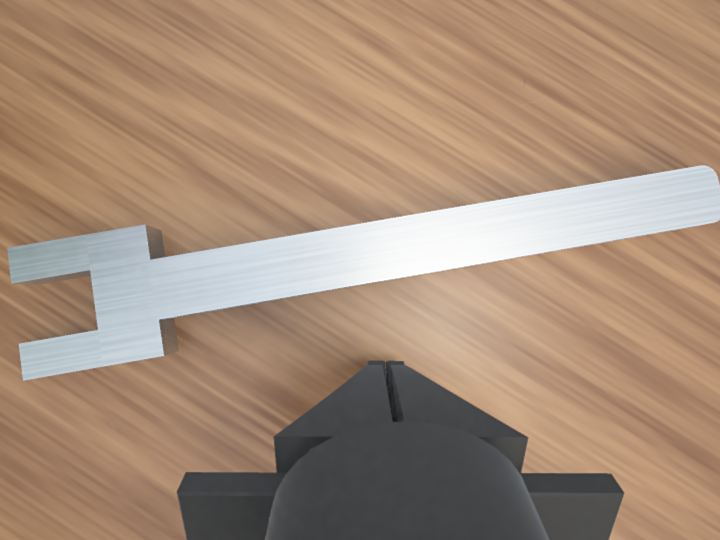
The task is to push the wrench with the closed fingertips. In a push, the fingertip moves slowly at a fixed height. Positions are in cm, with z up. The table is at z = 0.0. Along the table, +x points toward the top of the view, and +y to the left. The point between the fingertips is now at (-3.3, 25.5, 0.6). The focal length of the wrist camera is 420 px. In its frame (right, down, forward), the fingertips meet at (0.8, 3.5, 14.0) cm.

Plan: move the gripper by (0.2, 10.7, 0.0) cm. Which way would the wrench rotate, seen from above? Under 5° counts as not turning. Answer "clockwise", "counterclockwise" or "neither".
neither

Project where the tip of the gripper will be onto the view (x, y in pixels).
(61, 368)

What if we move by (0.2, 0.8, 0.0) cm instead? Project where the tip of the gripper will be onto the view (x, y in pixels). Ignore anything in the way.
(360, 369)

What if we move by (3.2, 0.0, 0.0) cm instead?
(384, 278)
